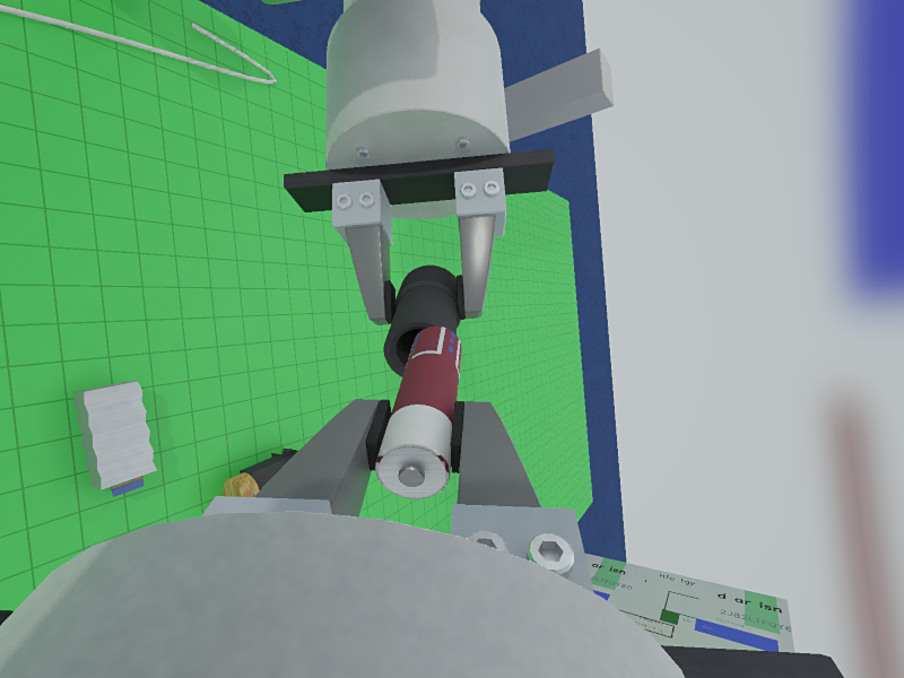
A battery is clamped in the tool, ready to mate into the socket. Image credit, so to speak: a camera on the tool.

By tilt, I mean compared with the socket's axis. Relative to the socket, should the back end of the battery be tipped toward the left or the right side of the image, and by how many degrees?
Toward the right side, 2 degrees
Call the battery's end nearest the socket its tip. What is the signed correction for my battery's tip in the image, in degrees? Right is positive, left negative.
-2°
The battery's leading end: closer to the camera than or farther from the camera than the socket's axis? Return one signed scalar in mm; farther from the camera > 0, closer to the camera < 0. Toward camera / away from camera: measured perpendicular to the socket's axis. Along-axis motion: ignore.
-4
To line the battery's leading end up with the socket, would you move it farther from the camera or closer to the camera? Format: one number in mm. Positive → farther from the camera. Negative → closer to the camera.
4
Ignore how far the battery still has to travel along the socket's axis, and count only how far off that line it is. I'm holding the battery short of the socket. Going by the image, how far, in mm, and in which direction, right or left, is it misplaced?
5 mm, right
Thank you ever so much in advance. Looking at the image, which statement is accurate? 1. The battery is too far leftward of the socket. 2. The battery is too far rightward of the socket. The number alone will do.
2
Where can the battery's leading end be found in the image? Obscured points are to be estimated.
(437, 347)
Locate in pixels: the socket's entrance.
(419, 352)
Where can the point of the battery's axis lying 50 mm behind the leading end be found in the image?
(412, 473)
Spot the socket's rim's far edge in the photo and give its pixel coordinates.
(416, 373)
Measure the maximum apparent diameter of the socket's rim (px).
49 px
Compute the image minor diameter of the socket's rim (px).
42 px
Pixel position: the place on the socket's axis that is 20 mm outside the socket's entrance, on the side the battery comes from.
(411, 391)
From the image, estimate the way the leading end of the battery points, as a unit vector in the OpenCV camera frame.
[0.06, -0.45, 0.89]
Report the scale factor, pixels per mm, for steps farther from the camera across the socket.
2.8
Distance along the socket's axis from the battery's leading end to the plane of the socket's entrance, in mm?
2 mm
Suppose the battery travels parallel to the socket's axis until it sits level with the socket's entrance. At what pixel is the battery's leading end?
(437, 343)
